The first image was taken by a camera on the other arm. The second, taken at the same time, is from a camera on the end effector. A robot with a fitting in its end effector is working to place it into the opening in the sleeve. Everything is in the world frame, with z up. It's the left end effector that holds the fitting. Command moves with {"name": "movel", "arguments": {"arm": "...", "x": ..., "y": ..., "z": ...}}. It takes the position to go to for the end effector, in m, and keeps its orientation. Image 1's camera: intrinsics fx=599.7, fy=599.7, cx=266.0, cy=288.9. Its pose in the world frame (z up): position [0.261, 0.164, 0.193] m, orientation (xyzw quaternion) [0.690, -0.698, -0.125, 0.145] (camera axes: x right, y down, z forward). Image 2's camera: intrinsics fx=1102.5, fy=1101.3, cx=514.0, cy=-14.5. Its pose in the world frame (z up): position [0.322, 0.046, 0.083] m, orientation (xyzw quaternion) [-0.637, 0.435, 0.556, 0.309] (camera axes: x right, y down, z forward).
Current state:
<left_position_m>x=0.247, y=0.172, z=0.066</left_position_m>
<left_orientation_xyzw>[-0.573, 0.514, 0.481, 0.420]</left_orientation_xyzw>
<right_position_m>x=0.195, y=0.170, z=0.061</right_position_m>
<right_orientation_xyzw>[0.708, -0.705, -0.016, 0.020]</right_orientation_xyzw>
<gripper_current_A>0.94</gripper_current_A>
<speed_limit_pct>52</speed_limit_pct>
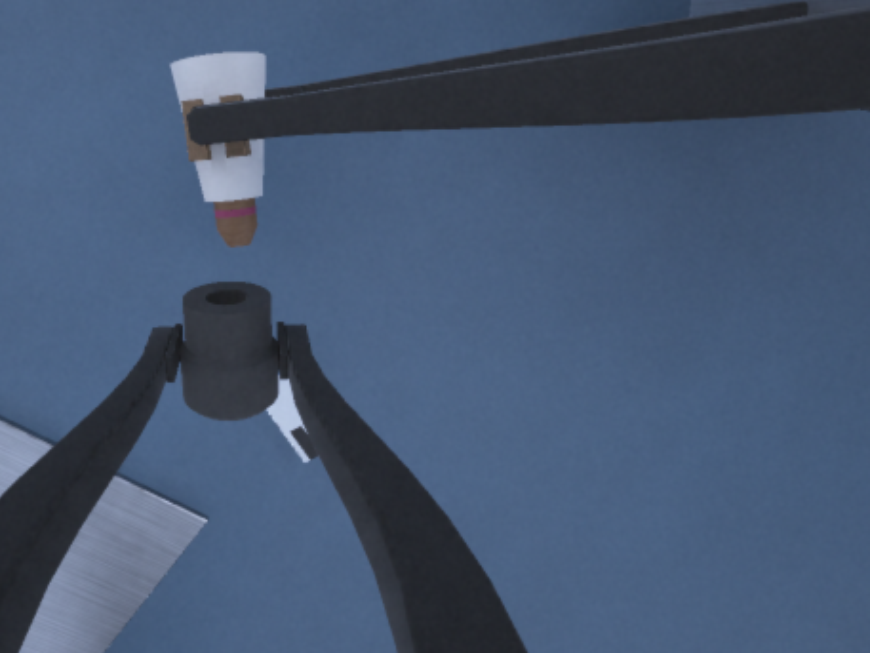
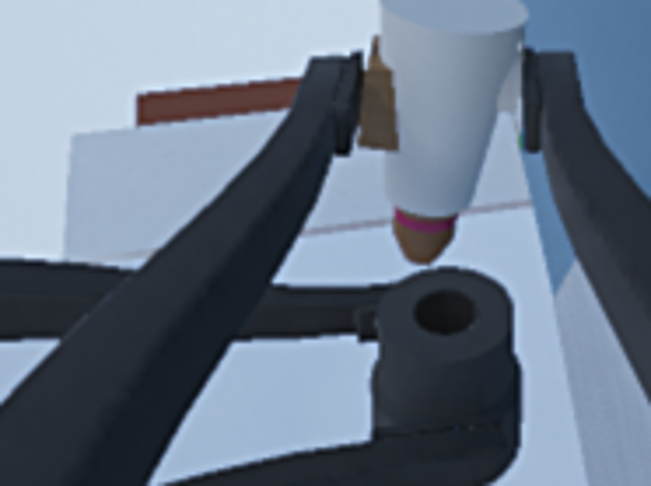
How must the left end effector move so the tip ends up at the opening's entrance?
{"name": "movel", "arguments": {"arm": "left", "x": 0.233, "y": 0.175, "z": 0.062}}

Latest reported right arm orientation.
[0.708, -0.705, -0.016, 0.020]
